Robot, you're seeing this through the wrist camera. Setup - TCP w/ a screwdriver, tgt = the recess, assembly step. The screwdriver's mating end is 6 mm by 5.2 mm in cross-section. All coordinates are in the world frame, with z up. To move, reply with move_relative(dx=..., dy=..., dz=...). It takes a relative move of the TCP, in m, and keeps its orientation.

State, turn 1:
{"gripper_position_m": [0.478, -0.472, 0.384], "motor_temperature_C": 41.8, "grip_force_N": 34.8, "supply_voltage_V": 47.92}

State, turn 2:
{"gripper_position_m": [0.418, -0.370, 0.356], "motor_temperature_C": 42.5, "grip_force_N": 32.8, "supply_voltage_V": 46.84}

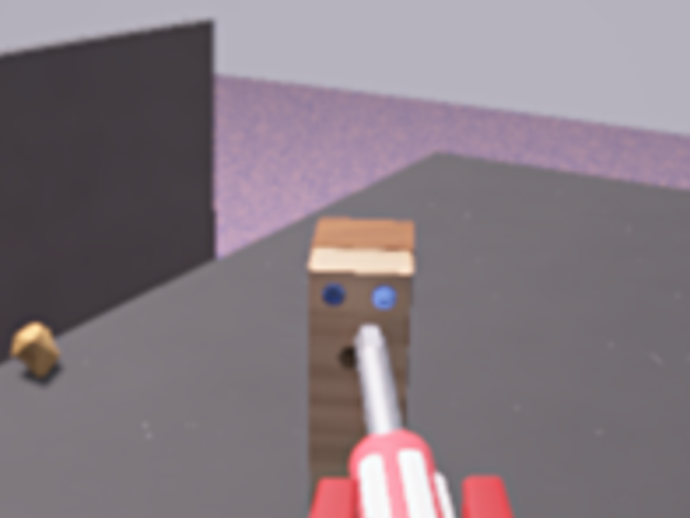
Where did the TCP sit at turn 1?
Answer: [0.478, -0.472, 0.384]
